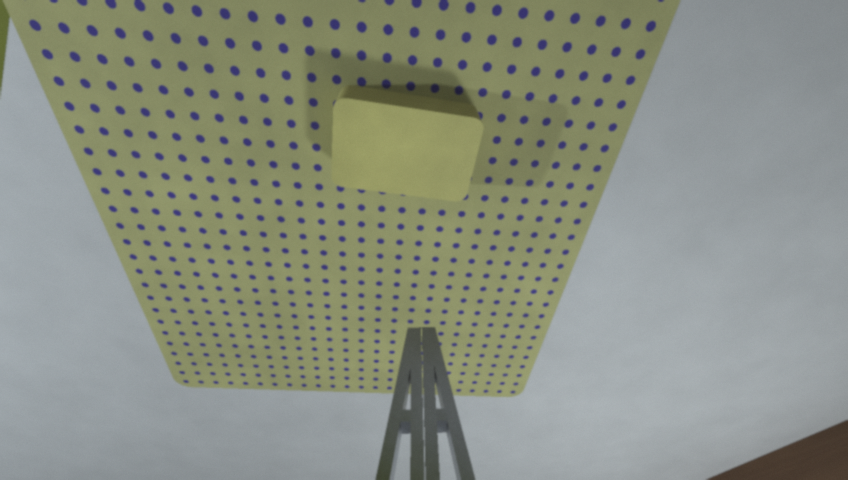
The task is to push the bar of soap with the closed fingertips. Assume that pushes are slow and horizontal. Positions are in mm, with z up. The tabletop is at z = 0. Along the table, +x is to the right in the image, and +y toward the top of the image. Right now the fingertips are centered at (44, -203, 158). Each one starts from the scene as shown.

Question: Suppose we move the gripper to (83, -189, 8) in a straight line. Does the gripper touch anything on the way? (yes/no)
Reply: yes

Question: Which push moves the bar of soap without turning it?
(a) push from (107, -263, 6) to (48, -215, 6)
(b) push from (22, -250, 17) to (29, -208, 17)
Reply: (a)

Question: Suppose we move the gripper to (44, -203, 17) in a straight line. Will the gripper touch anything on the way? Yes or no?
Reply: Yes

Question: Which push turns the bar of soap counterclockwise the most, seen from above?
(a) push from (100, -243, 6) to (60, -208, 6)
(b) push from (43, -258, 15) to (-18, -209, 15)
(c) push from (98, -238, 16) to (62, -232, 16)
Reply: (a)
